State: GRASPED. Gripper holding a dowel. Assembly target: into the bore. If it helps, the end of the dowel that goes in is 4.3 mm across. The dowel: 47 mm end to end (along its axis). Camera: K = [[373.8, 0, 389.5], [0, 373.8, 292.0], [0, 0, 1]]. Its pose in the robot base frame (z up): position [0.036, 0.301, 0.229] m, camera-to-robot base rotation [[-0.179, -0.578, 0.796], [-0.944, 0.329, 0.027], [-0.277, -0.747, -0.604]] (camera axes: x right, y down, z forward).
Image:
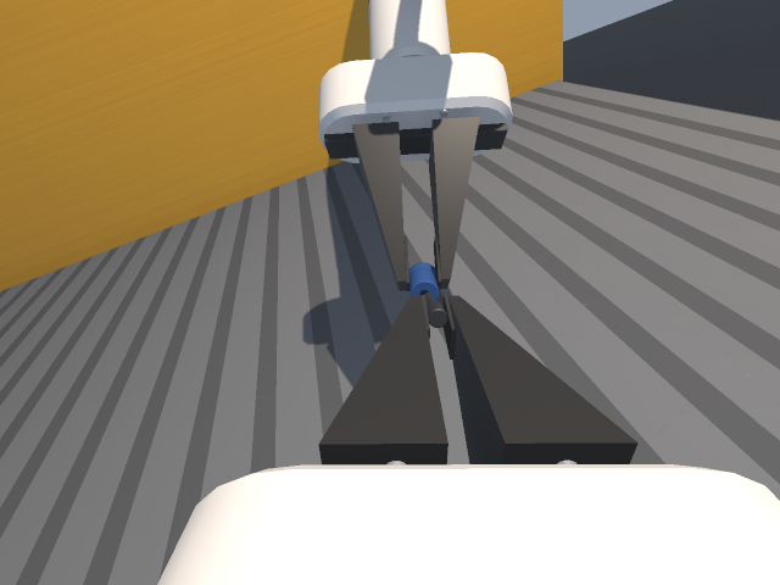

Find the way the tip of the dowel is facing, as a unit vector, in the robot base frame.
[0.89, -0.04, -0.45]
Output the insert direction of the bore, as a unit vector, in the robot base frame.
[0.97, -0.14, -0.19]
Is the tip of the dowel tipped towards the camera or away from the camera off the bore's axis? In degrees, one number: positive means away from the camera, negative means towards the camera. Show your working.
Tip at x=427, y=296
30 mm back along its center line: x=433, y=309
If it were straight, that would be at x=432, y=326
The difference has a component of 15.5 px towards the camera
At about 1.84 px/mm, that's 15.5 / 1.84 = 8.4 mm
Its rear end leans asin(8.4 / 30) = 16° that way, so its tip points away from the camera
=> +16
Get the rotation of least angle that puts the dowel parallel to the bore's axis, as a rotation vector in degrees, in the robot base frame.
[-3, -15, -5]
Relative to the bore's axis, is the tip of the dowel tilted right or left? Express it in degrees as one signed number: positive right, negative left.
-3
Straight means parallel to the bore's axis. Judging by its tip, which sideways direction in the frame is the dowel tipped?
Left
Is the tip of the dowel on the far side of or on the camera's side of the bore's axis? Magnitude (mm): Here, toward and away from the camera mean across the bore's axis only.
0.0 mm
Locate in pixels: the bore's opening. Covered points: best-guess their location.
x=424, y=294
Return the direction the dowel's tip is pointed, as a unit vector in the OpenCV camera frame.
[0.01, -0.19, 0.98]
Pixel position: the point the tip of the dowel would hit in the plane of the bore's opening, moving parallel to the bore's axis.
x=427, y=293
